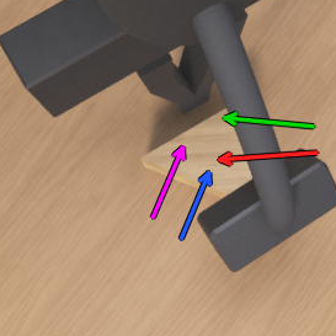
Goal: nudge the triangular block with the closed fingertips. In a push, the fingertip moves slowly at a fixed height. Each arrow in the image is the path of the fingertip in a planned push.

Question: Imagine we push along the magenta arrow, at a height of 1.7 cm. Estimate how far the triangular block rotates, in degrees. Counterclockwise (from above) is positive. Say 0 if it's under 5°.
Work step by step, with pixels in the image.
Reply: The push goes from (153, 217) to (182, 147).
In the image, it goes mostly up.
The center of mass is at (214, 157).
The push's line passes left of the center of mass.
Pushing up, left of the center of mass, turns it clockwise.
Answer: -39
